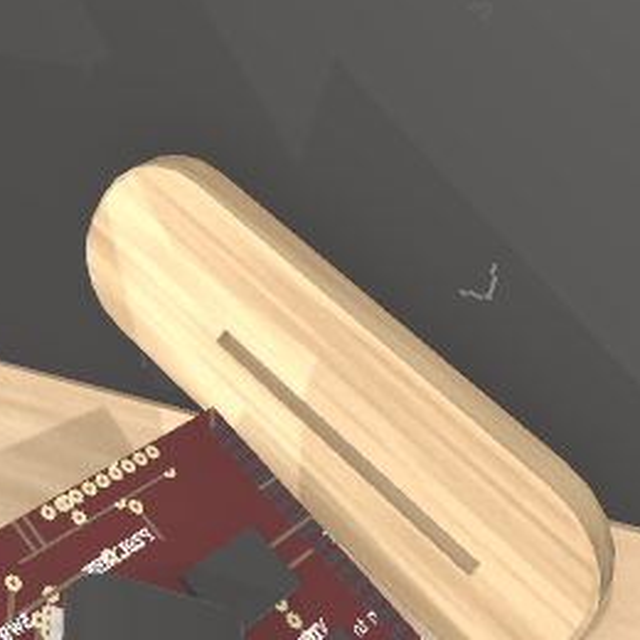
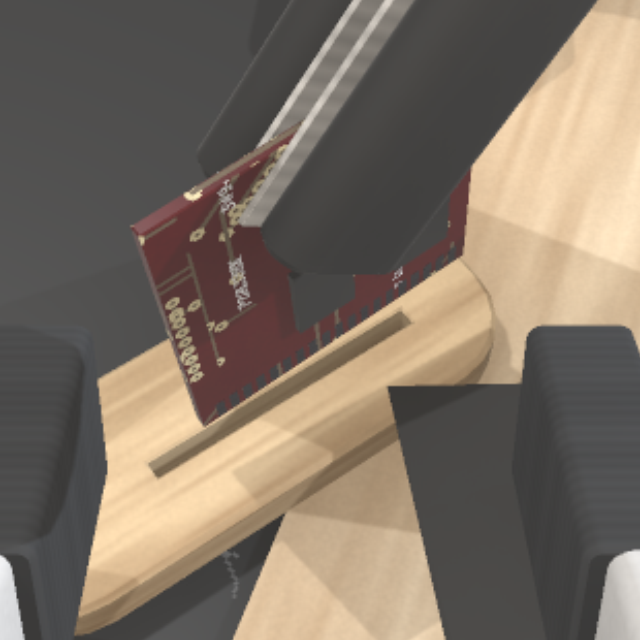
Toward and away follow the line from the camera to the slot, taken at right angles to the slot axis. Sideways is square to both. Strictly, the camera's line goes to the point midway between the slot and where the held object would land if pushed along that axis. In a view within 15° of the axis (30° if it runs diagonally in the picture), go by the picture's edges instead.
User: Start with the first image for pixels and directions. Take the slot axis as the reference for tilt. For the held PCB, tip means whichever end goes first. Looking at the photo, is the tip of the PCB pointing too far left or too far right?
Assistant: It's pointing too far right.
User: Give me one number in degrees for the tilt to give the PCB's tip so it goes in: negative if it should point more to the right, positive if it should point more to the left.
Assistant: +6°
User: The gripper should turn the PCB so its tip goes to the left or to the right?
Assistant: So the tip goes to the left.
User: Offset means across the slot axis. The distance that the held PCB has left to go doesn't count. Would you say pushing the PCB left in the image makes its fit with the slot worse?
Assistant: No
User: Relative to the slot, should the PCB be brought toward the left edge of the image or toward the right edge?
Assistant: It should be brought toward the left edge.
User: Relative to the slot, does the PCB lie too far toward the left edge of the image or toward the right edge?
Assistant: It lies too far toward the right edge.
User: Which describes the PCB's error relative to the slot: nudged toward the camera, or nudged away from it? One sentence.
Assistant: It's nudged away from the camera.
